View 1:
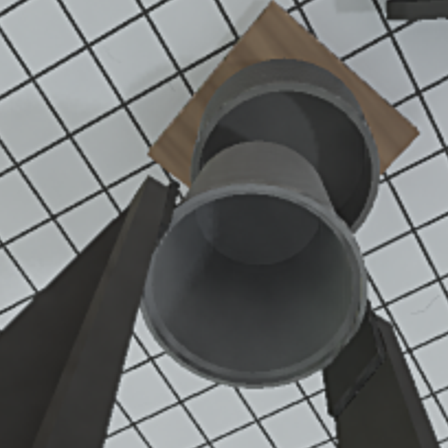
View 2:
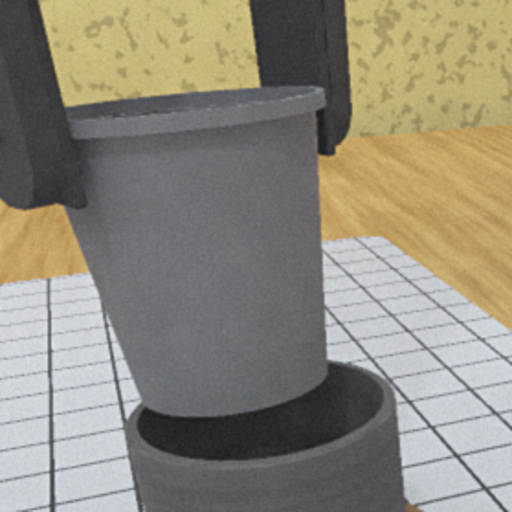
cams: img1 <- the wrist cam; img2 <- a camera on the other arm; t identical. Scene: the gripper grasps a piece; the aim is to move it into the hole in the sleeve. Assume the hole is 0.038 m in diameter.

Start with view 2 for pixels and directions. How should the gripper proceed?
Swing the piece's rear end 2° towards the camera, pivoting on its leading end. Shift the piece 0.0034 m right and 0.0077 m towards the camera. Then guide it straight in.
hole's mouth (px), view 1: [285, 177]
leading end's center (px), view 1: [258, 206]
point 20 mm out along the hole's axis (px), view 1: [287, 208]
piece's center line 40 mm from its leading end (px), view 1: [252, 289]
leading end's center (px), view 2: [236, 380]
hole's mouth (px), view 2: [263, 405]
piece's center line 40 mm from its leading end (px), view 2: [178, 112]
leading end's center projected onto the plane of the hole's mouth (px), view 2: [237, 390]
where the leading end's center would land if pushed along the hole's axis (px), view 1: [258, 203]
